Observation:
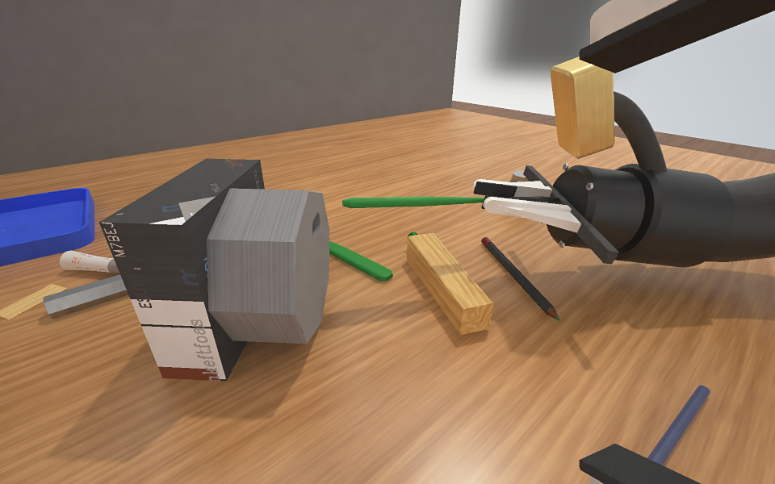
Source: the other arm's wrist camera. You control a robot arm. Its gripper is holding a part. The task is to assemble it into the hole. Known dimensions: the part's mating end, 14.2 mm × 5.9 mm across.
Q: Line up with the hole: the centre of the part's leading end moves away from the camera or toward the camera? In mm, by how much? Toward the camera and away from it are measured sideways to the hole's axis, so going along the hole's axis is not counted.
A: Can't tell exactly from this view: somewhere between 23.0 mm toward and 12.0 mm toward. I'd look again from closer, or from another side.
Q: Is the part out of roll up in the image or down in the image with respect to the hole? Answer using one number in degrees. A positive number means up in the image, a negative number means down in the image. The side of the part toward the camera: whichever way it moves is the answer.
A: 19
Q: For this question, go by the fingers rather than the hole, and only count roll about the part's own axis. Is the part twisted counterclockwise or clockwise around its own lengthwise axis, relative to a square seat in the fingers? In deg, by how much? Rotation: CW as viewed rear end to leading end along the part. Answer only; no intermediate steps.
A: Clockwise, 23°
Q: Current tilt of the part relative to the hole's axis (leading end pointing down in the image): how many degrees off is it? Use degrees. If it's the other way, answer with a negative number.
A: 3
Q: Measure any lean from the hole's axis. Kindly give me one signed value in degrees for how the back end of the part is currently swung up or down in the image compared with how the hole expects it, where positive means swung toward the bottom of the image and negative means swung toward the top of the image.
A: -3°
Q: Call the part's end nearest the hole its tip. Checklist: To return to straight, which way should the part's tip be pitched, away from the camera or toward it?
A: The tip should be pitched 16° away from the camera.
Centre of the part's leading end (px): [343, 203]
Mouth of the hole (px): [316, 225]
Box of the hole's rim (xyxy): [312, 212, 319, 238]
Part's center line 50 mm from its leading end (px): [418, 201]
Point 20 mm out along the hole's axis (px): [350, 226]
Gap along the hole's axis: 12.4 mm
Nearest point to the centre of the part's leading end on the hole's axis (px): [337, 226]
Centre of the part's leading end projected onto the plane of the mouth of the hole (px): [323, 202]
